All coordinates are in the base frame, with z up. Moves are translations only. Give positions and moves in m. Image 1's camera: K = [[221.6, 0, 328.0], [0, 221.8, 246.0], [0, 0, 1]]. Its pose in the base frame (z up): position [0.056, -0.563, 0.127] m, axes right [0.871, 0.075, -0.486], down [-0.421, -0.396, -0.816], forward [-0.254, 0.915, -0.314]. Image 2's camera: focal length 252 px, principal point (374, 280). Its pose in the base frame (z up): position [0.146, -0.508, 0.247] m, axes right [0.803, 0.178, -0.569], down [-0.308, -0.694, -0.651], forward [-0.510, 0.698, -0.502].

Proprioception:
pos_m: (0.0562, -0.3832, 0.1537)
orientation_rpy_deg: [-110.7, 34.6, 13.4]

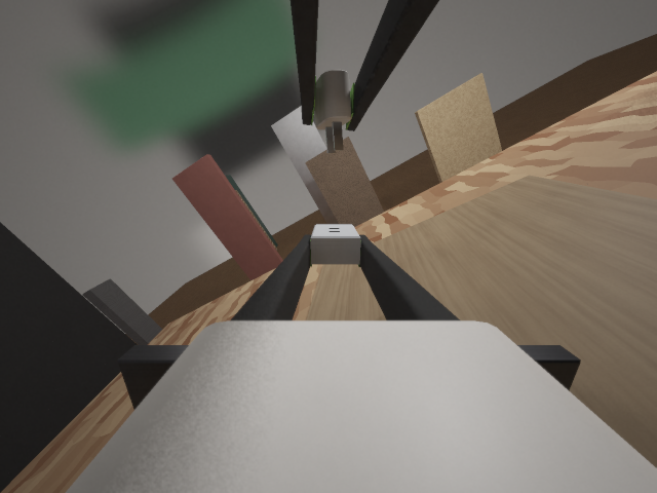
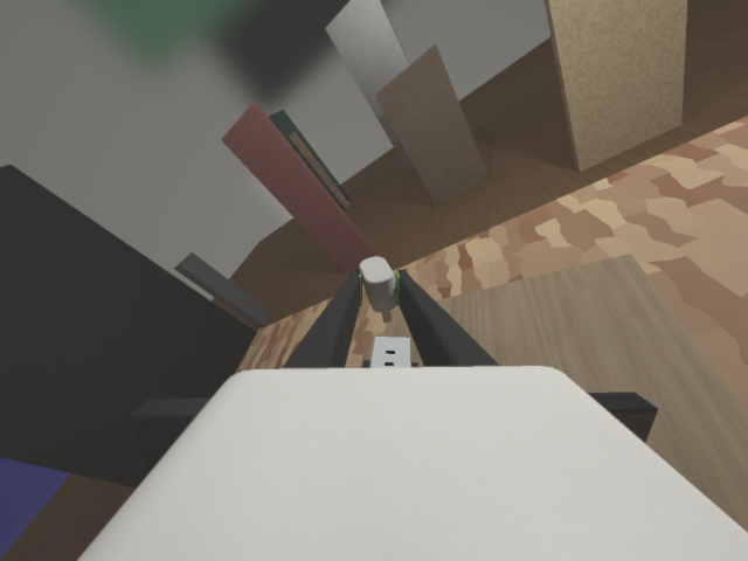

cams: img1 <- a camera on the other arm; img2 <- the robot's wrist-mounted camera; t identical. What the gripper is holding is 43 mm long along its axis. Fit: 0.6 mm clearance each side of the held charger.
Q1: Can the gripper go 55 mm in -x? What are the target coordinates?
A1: (0.0012, -0.3832, 0.1537)
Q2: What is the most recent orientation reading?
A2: [-110.7, 34.6, 13.4]
